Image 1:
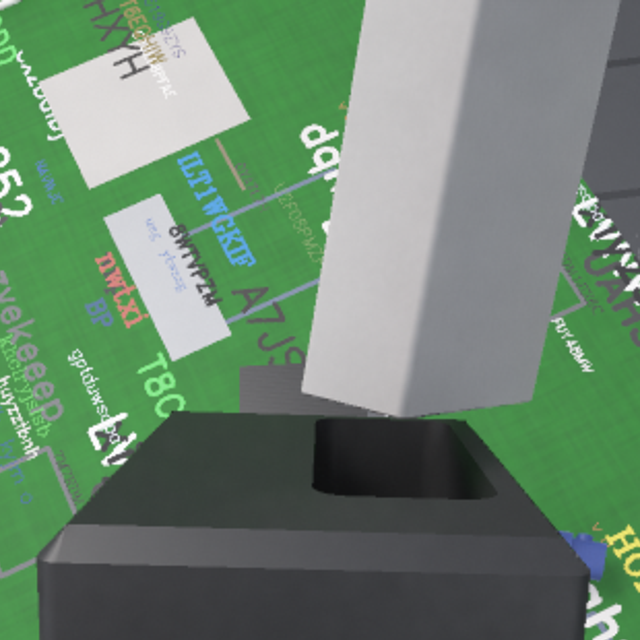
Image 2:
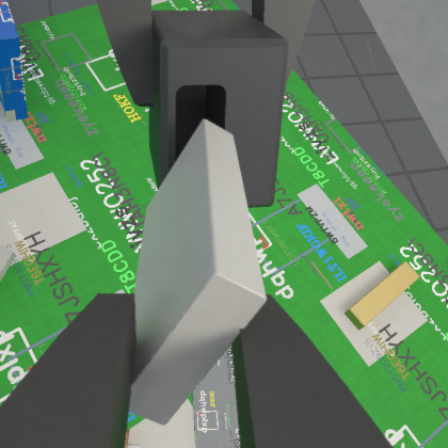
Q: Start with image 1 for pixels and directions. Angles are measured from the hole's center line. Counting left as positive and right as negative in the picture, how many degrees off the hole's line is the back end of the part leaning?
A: -8°

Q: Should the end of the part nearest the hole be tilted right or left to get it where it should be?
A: right

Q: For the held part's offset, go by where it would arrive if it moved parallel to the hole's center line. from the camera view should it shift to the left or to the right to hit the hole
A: to the left

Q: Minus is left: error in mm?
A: 3 mm

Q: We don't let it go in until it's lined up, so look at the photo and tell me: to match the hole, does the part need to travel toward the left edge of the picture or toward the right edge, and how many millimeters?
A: Toward the left edge, 3 mm

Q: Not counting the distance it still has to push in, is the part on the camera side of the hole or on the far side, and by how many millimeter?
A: On the far side, 7 mm.

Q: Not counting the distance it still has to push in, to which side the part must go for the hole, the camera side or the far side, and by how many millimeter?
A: To the camera side, 7 mm.
